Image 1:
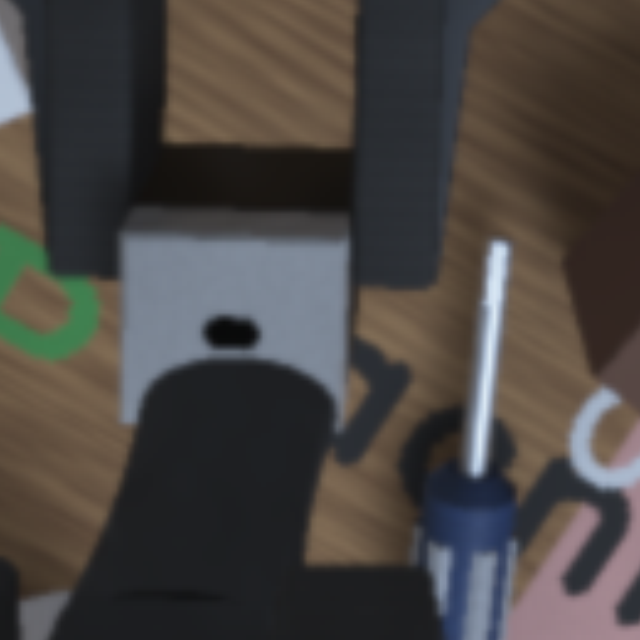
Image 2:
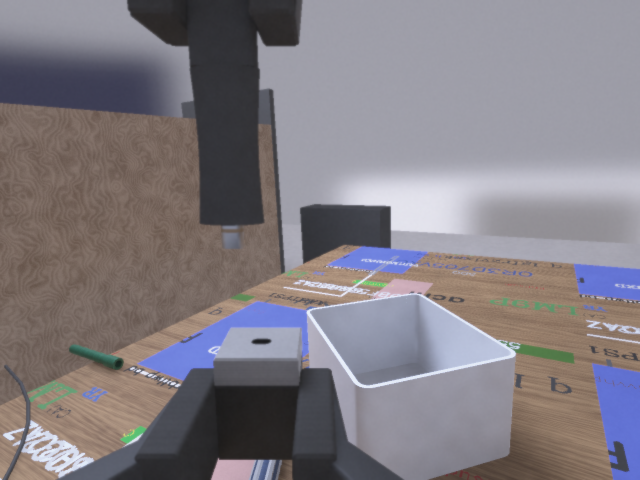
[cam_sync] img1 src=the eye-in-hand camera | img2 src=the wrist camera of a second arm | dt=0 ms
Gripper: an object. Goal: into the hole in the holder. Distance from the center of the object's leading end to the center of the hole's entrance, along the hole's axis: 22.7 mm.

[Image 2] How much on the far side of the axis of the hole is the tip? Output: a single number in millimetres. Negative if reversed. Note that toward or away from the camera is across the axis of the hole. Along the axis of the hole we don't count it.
-5.7
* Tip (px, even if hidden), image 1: [248, 377]
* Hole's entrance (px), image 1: [231, 333]
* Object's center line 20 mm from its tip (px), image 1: [206, 532]
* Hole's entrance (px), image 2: [261, 341]
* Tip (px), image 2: [233, 247]
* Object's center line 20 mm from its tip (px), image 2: [228, 140]
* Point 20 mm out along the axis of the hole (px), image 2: [258, 253]
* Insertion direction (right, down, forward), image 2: [0.00, 0.98, 0.20]
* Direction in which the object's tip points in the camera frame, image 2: [0.00, 0.98, 0.20]
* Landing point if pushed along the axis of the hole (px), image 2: [238, 356]
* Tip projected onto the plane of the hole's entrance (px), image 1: [281, 253]
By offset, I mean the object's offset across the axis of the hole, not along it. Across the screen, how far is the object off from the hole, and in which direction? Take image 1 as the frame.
2.0 mm to the right
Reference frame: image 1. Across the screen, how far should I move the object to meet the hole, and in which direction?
2.0 mm to the left
